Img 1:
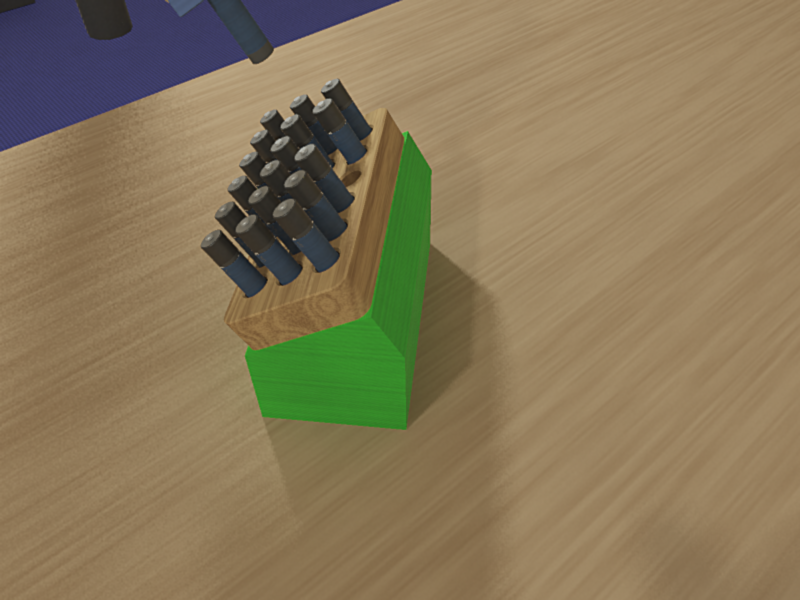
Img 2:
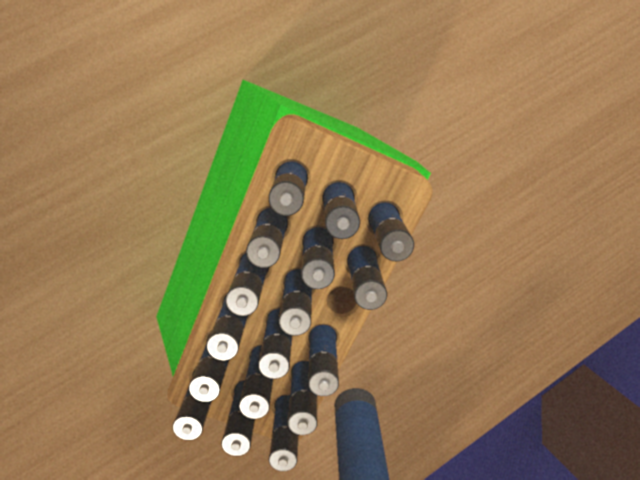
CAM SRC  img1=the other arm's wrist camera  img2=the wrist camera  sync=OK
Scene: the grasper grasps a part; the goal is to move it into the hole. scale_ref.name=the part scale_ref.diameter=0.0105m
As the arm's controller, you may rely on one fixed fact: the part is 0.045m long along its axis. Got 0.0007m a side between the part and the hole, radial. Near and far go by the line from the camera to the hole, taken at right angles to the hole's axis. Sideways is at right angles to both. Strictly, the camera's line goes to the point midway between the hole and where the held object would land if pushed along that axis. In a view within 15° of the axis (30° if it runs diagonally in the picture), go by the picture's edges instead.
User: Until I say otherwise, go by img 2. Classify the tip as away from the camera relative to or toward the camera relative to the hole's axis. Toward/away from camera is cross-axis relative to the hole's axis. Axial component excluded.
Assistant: Toward
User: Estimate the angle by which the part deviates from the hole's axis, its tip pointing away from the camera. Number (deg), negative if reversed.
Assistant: -3
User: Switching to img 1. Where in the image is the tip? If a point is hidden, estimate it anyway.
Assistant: [263, 56]
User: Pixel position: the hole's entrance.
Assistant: [349, 177]
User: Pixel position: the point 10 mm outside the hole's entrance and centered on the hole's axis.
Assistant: [337, 160]
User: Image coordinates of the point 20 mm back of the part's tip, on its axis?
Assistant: [232, 11]
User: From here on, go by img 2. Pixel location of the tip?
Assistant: [354, 403]
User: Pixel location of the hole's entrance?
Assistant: [342, 301]
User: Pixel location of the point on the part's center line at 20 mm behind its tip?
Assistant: [362, 470]
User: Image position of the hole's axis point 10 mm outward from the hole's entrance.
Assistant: [343, 314]
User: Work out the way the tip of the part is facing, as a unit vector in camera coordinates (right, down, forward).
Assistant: [-0.02, -0.38, 0.93]
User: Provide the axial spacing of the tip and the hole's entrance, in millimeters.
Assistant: 62 mm
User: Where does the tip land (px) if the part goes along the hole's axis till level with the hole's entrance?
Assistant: [341, 293]
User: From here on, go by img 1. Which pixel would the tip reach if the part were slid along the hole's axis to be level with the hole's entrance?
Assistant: [347, 174]
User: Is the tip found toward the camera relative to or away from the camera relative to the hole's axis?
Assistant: Away
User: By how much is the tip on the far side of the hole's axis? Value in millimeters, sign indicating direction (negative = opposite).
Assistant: 4
